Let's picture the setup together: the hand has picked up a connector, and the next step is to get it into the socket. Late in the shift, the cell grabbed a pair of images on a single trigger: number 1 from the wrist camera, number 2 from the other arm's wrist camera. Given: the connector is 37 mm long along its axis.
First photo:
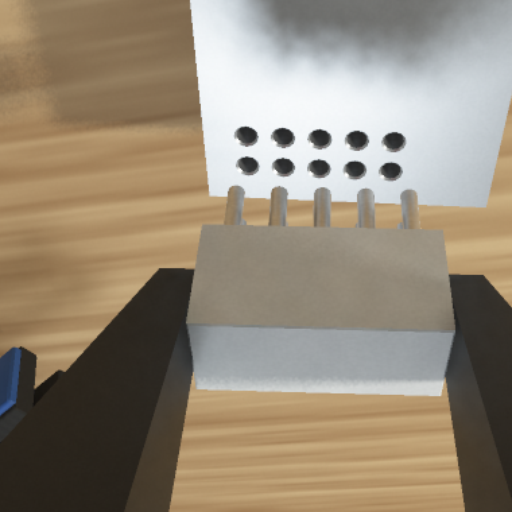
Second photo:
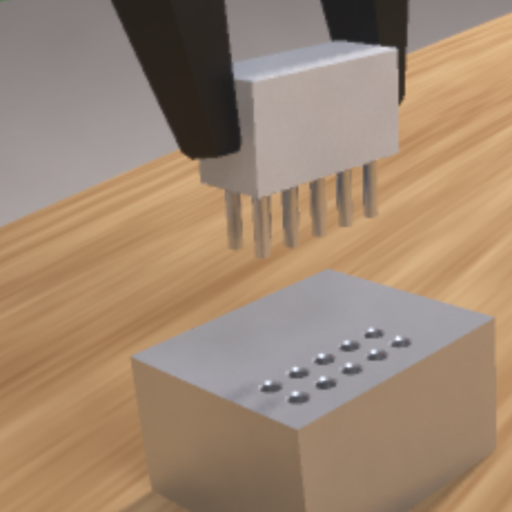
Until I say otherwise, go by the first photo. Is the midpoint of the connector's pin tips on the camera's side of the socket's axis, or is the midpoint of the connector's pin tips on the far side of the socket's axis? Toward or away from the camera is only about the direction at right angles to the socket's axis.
Camera's side
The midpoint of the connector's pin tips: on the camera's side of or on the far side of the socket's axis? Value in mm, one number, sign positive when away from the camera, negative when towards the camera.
-8.2
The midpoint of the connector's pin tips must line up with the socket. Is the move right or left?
Left
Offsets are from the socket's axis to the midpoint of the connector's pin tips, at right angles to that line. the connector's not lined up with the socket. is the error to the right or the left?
to the right
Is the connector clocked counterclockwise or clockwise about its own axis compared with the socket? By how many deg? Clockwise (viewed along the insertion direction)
0.0 degrees
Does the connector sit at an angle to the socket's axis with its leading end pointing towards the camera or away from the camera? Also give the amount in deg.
Towards, 0.5 degrees
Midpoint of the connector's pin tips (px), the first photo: (322, 210)
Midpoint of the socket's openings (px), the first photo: (319, 154)
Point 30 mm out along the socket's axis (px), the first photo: (312, 248)
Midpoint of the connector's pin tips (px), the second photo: (305, 231)
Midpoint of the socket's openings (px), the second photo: (337, 364)
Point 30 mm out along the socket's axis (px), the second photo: (328, 231)
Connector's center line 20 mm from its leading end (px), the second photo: (301, 138)
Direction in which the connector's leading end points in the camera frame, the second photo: [0.00, 0.95, 0.30]
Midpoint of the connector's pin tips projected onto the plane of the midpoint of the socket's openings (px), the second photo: (314, 351)
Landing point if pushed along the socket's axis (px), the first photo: (327, 123)
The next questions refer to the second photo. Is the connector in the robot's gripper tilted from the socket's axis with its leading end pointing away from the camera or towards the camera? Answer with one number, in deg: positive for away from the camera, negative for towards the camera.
-0.7
